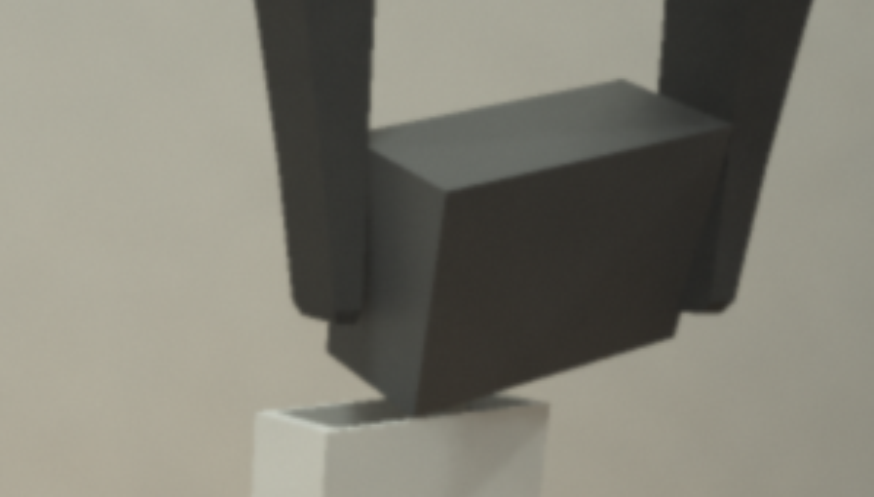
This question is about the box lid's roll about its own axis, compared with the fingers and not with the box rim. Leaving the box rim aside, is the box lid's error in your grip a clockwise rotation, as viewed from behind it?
No
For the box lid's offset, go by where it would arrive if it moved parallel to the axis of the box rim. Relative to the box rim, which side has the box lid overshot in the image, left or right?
Right
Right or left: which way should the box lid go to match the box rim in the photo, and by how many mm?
Left, 11 mm
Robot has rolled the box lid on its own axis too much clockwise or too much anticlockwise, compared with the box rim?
clockwise
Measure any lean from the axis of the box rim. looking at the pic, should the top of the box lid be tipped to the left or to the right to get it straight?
left
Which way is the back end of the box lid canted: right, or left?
It's canted right.
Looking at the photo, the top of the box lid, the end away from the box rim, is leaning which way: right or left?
right
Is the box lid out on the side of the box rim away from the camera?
Yes
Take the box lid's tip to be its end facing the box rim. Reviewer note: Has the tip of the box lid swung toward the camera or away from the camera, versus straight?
The tip has swung 20° away from the camera.
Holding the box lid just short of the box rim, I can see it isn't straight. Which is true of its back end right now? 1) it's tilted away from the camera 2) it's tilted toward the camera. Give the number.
2
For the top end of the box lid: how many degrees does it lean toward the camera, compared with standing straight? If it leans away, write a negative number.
+20°
